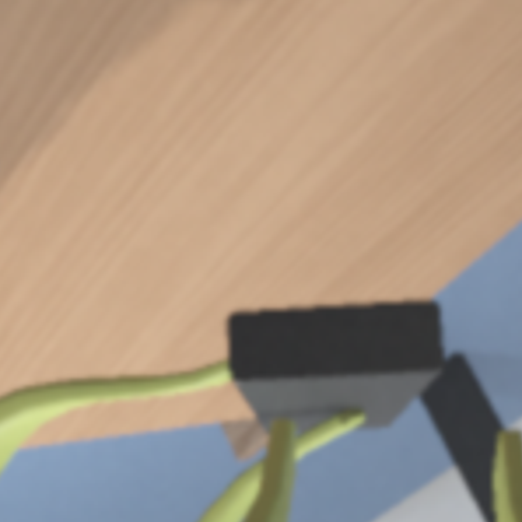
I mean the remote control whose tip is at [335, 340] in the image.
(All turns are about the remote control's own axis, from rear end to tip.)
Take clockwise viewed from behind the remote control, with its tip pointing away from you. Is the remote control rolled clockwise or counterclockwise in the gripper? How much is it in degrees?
22 degrees counterclockwise

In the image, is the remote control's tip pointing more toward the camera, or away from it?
Toward

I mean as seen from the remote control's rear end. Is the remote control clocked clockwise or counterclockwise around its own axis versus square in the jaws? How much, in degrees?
22 degrees counterclockwise
